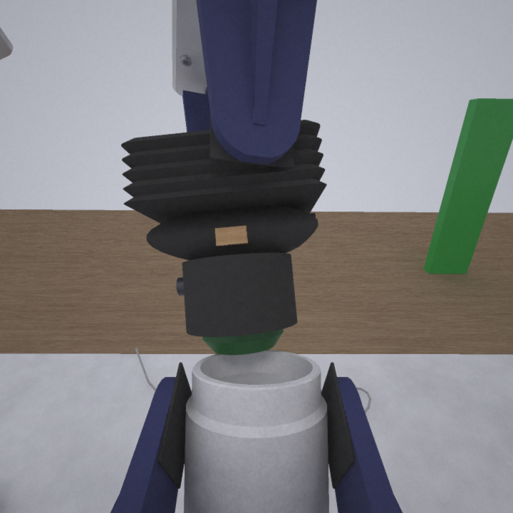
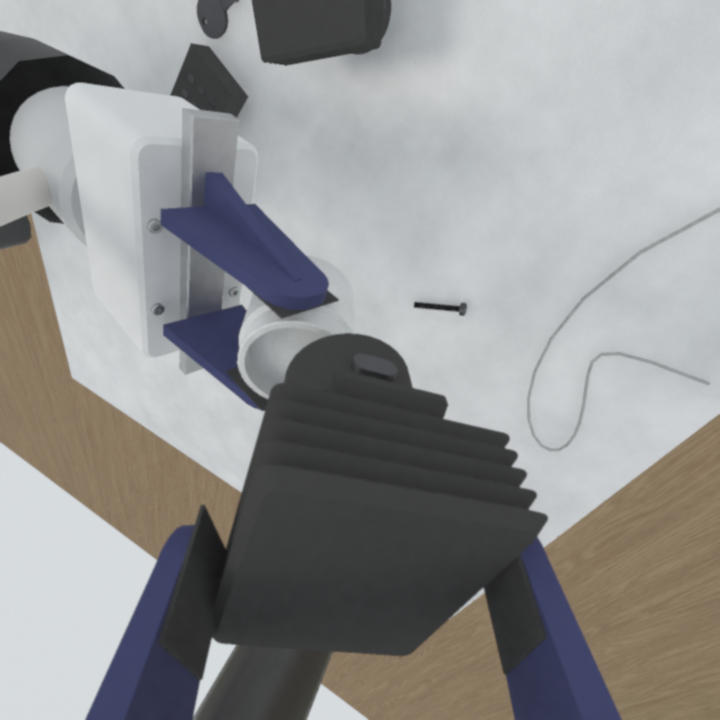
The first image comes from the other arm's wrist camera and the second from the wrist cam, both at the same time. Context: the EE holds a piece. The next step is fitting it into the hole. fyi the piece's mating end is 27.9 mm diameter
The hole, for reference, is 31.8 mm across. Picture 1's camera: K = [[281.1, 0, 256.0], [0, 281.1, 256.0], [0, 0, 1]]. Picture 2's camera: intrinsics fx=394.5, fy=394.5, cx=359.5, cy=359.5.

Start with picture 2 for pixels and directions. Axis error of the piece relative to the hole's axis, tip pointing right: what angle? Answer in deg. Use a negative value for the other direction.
-0.9

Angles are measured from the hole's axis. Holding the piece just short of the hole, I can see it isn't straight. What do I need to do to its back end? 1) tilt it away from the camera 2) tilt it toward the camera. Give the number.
1

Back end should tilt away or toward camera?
away
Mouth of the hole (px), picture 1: (256, 364)
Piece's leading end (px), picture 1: (244, 346)
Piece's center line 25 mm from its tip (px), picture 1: (238, 274)
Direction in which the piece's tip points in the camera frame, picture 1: [0.08, 0.99, -0.09]
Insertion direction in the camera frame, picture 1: [0.00, 1.00, -0.09]
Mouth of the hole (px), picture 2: (295, 368)
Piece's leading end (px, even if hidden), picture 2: (347, 371)
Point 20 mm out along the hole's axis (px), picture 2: (288, 415)
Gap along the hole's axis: 1.4 mm
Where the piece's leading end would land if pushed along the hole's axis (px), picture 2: (347, 368)
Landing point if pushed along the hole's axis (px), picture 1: (244, 350)

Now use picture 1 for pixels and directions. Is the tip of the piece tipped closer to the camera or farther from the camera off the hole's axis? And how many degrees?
0.1° closer
